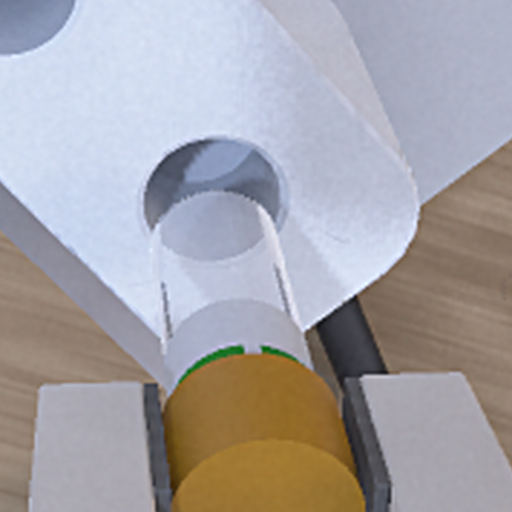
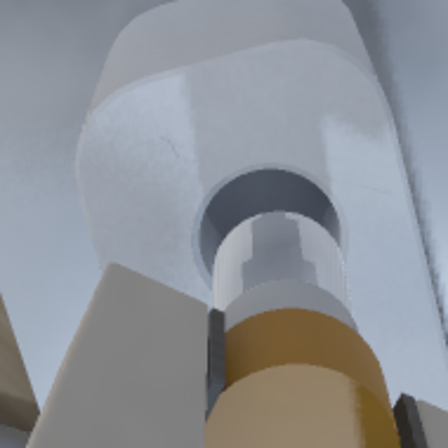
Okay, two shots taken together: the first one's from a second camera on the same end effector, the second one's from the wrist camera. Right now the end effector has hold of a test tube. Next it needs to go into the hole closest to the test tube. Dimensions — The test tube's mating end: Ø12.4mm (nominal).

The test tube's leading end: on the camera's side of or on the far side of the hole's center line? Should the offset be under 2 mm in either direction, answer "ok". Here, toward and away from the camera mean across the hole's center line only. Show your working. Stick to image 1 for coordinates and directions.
Image 1: tip at [213, 242], hole at [212, 204]
Image 2: tip at [278, 272], hole at [270, 240]
Let g be the gap along the axis, d the offset away from image 1's camera, and s the offset to the right in image 1
s ≈ -0.7 mm
In image 1 it looks 3.8 mm out along the axis: 0.45 g + 0.89 d = 3.8
In image 2 it looks 3.1 mm out along the axis: 0.27 g - 0.91 d - 0.32 s = 3.1
Solving: g = 9.3 mm, d = -0.4 mm
=> ok
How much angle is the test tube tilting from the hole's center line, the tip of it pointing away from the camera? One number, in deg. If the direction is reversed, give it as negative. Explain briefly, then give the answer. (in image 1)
Tip at [213, 242]
30 mm back along its center line: [244, 405]
If it were straight, that would be at [244, 405]
The difference has a component of 0.1 px towards the camera
At about 9.92 px/mm, that's 0.1 / 9.92 = 0.0 mm
Its back end leans asin(0.0 / 30) = 0° that way
=> 0
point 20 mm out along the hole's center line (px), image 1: [231, 297]
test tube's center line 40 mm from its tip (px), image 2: [292, 430]
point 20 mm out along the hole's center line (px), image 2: [275, 302]
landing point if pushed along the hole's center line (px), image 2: [275, 246]
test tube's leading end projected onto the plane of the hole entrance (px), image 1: [205, 202]
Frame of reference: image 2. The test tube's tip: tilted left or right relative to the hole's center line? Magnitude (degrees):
0°
